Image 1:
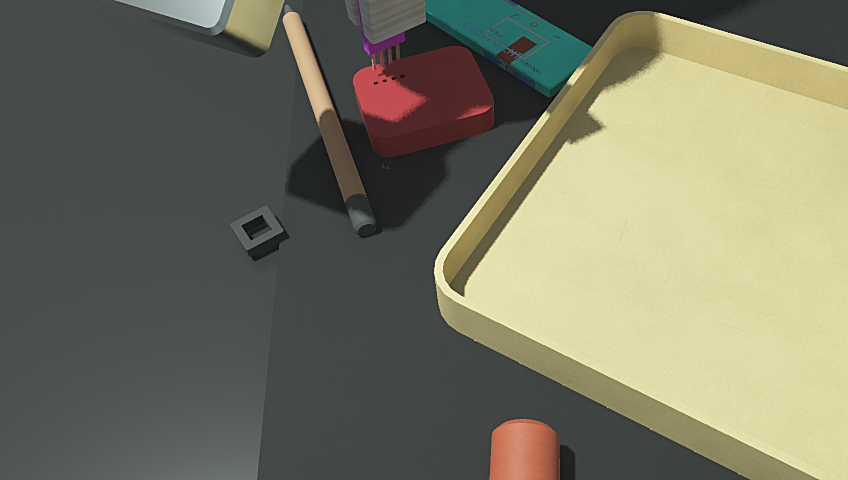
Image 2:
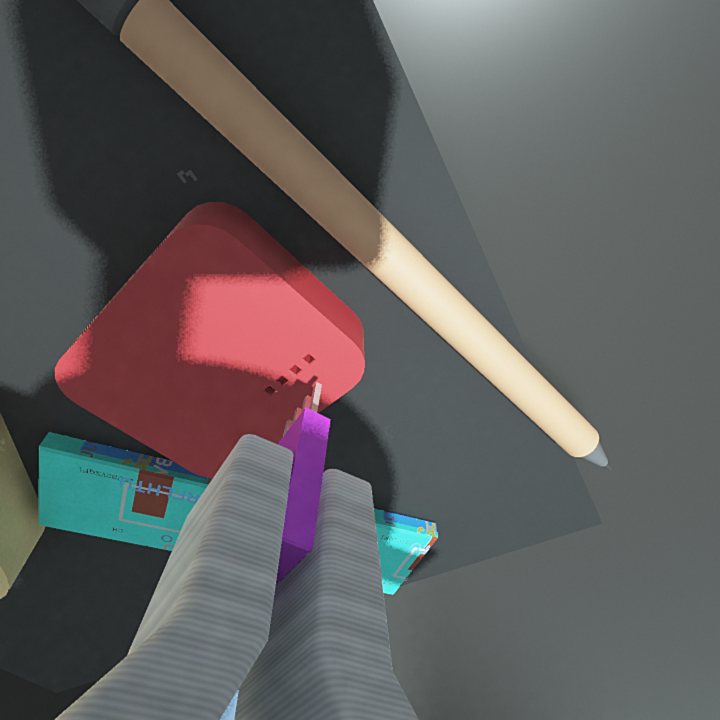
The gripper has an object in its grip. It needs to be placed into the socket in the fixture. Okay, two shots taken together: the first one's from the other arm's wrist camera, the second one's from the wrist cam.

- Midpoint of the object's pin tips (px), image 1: [386, 64]
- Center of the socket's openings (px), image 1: [389, 79]
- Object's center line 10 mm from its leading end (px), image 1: [384, 43]
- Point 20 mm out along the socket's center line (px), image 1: [382, 37]
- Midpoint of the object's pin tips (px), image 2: [303, 404]
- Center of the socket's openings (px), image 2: [288, 375]
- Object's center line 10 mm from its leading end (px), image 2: [295, 443]
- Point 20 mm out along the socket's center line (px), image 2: [274, 457]
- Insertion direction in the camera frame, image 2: [-0.01, -0.59, 0.81]
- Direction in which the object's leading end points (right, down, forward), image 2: [0.04, -0.58, 0.81]
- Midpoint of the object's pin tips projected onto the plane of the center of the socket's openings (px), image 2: [304, 391]
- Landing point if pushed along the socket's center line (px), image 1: [387, 71]
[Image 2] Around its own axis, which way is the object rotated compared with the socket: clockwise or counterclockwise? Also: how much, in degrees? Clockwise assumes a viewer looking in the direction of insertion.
Counterclockwise, 15 degrees
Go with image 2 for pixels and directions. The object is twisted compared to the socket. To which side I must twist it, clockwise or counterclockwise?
Clockwise
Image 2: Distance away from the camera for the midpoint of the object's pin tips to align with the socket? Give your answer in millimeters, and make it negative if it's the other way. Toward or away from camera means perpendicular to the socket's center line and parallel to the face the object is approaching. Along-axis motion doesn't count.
-3
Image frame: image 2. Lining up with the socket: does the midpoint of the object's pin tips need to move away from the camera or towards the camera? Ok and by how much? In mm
Towards, 3 mm
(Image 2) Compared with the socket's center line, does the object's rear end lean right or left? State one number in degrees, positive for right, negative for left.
-3
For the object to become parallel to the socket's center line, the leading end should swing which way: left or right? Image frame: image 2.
Left
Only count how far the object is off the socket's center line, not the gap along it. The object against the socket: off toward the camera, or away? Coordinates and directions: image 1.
away
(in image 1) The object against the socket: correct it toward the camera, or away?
toward the camera
